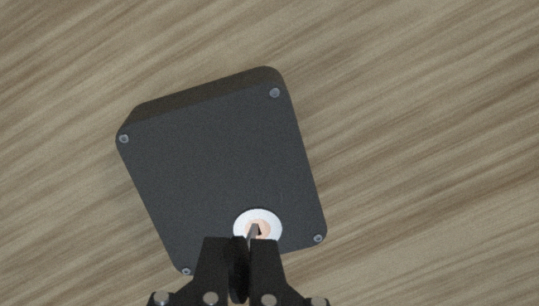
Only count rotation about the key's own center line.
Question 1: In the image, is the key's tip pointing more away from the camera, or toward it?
away

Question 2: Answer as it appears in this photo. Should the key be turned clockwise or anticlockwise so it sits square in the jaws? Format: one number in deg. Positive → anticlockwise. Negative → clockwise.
-11

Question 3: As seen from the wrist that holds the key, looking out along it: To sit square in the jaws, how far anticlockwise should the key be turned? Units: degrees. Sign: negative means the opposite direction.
-11

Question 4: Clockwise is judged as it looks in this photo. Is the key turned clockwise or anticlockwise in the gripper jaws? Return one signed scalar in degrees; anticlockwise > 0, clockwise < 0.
11
